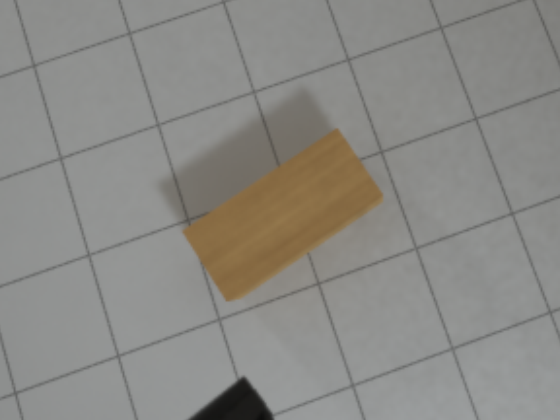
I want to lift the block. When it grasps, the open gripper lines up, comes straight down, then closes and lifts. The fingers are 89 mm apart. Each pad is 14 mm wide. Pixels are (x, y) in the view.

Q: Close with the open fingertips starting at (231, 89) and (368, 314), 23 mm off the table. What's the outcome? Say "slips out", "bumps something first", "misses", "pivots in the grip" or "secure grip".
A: secure grip
